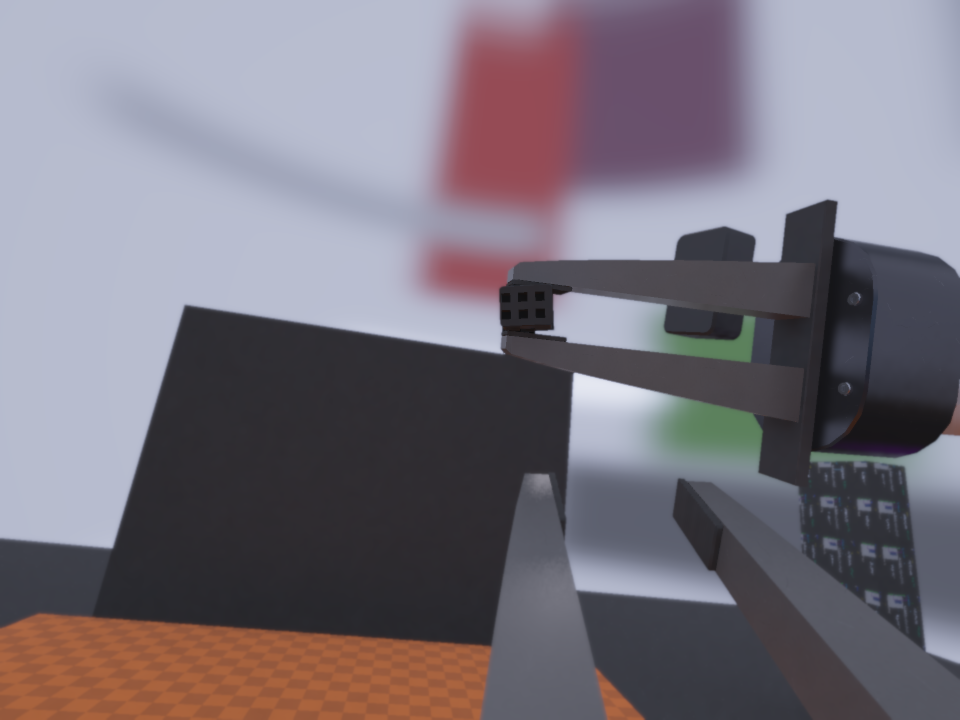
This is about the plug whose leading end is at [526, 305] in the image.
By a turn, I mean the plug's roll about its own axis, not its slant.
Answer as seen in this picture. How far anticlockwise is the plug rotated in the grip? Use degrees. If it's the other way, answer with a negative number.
7.6
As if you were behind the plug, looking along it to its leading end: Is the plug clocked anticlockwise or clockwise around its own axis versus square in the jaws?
Clockwise
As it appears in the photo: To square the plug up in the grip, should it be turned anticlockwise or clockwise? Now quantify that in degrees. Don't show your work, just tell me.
7.6° clockwise
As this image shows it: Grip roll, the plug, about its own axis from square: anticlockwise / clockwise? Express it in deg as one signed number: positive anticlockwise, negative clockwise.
7.6
